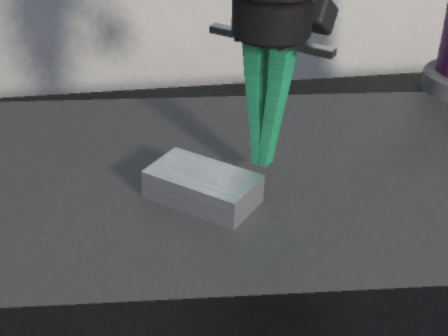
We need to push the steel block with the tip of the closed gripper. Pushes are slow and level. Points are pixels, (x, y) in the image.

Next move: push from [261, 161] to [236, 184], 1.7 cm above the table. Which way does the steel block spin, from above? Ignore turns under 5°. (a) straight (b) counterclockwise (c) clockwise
c
